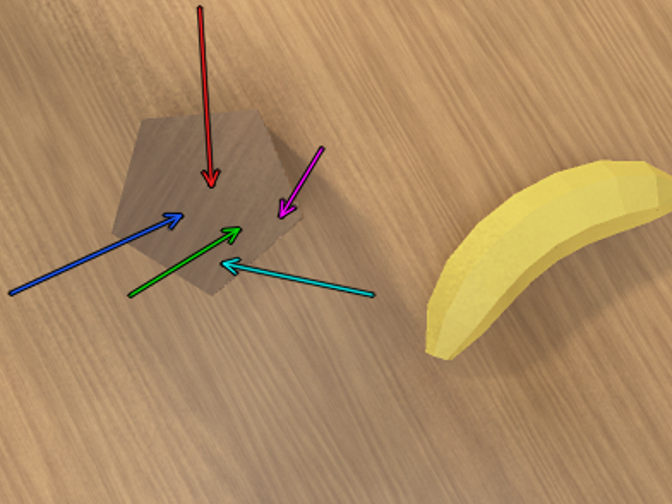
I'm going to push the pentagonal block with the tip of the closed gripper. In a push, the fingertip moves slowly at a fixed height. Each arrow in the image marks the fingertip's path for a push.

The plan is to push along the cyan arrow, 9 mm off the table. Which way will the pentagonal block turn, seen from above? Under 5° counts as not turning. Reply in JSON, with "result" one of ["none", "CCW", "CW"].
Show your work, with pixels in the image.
The push goes from (372, 294) to (223, 263).
In the image, it goes mostly left.
The center of mass is at (213, 196). Projected to the push's height, it's at (217, 197).
The push's line passes below the center of mass.
Pushing left, below the center of mass, turns it clockwise.
Answer: {"result": "CW"}
